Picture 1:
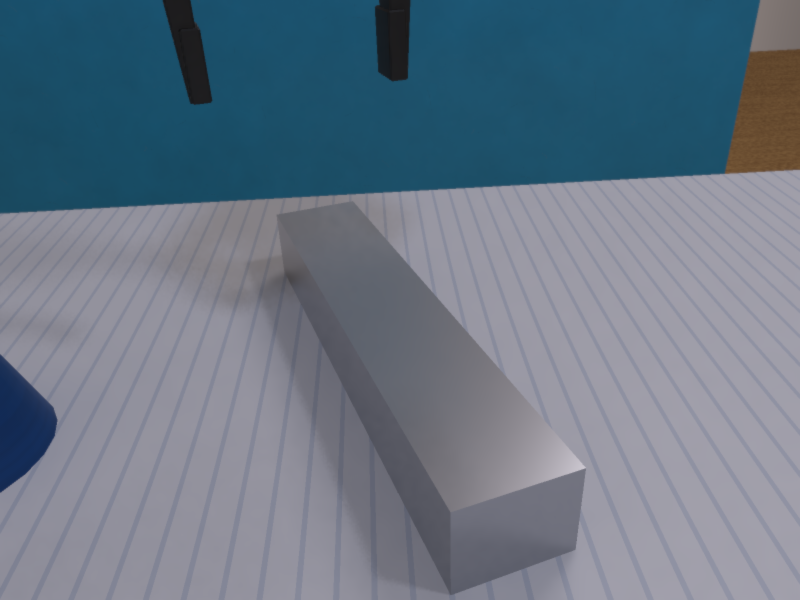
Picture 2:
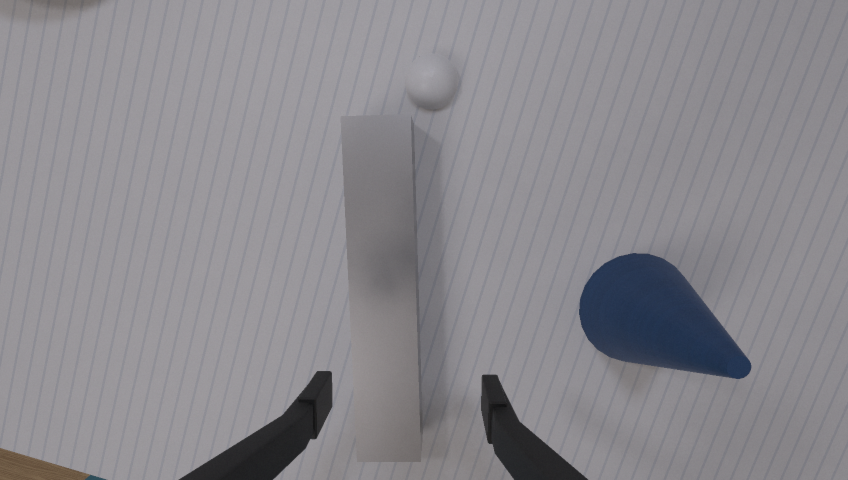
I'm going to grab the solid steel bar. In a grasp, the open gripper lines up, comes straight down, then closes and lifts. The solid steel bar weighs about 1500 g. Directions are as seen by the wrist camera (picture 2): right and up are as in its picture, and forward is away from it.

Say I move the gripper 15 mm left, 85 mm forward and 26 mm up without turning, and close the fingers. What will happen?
It's held firmly, and lifts cleanly.

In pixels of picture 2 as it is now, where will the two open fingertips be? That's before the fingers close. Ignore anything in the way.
[339, 288] and [433, 290]

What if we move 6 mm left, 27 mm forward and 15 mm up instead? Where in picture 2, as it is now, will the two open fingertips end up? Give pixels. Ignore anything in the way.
[333, 329] and [458, 332]

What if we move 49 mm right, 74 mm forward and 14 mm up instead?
[453, 312] and [553, 313]

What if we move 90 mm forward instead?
[367, 332] and [459, 334]

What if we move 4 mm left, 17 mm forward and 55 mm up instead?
[332, 236] and [465, 238]

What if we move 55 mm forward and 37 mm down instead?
[357, 423] and [465, 425]

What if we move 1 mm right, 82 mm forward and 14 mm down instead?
[367, 360] and [462, 362]

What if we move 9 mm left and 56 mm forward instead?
[339, 348] and [446, 350]

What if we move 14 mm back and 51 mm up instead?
[322, 247] and [487, 249]
